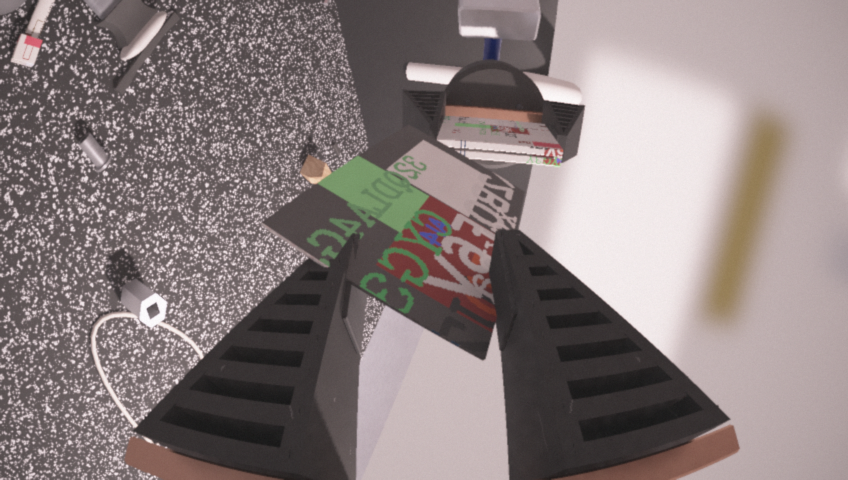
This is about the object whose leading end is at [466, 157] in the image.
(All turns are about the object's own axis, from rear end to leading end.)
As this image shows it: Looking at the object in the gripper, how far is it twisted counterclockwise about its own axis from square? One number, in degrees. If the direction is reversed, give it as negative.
-26

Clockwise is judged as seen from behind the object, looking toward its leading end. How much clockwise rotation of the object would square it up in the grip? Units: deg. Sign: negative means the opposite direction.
-26

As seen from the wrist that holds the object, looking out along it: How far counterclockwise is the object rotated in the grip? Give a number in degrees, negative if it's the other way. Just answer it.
-26

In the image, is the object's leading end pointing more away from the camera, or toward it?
away

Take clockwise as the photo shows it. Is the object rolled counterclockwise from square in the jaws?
no
